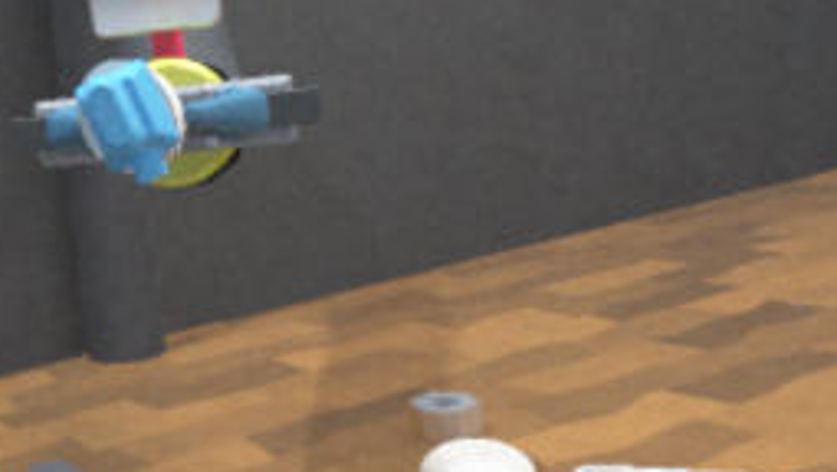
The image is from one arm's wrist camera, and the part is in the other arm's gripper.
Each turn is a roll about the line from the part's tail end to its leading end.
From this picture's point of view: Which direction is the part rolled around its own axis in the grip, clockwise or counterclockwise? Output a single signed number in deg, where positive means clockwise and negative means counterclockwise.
-19
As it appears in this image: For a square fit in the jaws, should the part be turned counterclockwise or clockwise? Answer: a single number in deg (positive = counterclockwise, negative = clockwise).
-19
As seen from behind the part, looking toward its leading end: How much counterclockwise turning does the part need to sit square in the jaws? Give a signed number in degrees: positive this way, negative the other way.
19
